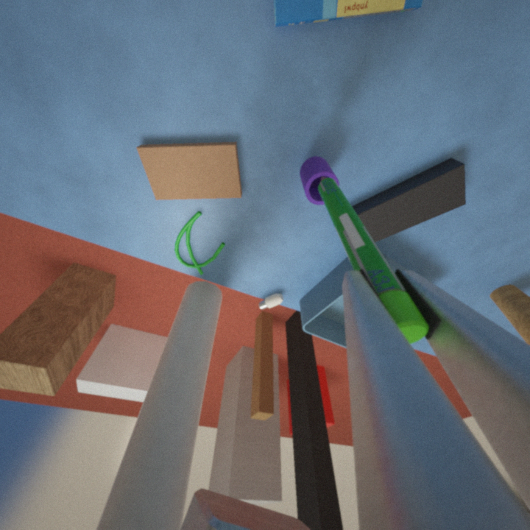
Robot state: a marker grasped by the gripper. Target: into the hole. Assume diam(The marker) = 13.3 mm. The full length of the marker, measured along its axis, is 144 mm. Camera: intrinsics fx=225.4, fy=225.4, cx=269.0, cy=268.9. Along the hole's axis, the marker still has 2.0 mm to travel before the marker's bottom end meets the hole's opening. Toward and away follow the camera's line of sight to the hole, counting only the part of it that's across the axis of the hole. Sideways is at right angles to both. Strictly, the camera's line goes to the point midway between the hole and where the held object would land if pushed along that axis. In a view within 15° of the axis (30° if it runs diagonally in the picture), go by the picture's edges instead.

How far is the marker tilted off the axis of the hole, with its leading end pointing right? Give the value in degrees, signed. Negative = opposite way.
-1

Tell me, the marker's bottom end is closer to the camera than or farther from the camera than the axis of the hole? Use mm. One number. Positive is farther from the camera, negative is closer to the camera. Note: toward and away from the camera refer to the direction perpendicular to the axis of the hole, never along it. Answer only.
-10

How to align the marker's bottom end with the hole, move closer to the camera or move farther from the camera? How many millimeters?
Farther, 10 mm

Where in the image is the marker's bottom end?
(322, 176)

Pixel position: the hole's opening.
(322, 189)

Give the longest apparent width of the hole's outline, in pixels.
27 px

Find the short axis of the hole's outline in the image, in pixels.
23 px

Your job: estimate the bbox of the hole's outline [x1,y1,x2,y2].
[309, 176, 334, 201]

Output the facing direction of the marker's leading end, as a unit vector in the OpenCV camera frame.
[-0.01, -0.66, 0.75]

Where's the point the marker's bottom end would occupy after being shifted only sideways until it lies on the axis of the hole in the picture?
(322, 190)

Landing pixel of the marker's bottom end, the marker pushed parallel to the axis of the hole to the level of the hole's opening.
(321, 176)

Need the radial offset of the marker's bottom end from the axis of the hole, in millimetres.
11 mm
